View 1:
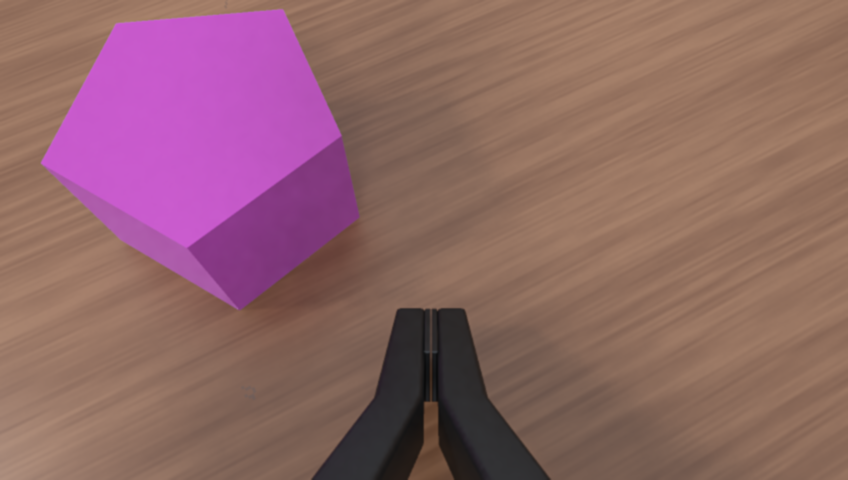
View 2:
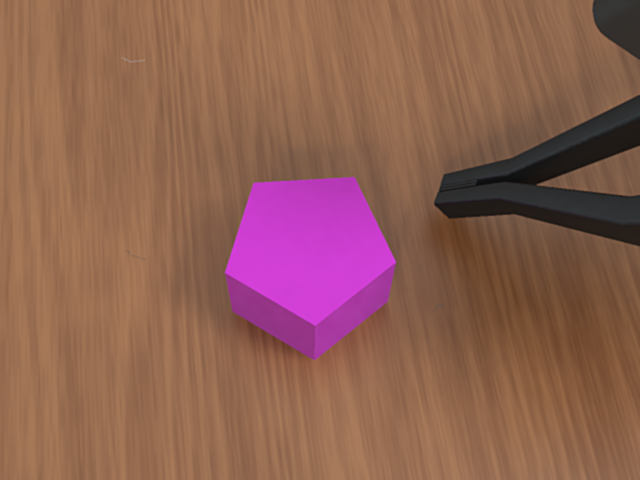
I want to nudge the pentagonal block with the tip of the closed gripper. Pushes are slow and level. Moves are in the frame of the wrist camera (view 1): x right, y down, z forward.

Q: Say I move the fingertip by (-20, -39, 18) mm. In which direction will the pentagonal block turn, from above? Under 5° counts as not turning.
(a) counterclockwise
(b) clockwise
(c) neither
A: a
